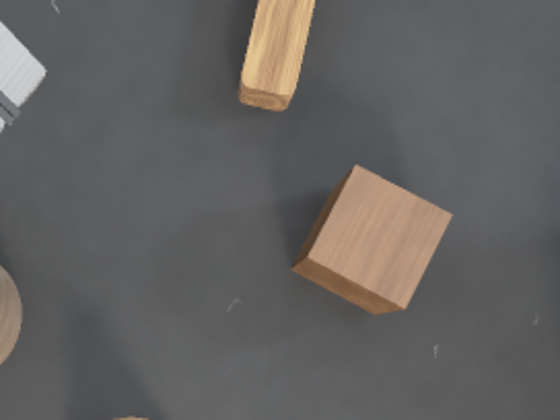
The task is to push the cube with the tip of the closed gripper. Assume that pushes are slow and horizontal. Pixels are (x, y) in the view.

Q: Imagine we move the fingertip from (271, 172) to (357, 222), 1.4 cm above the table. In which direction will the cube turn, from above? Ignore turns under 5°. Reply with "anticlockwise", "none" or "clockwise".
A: clockwise

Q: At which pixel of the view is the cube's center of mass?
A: (365, 243)
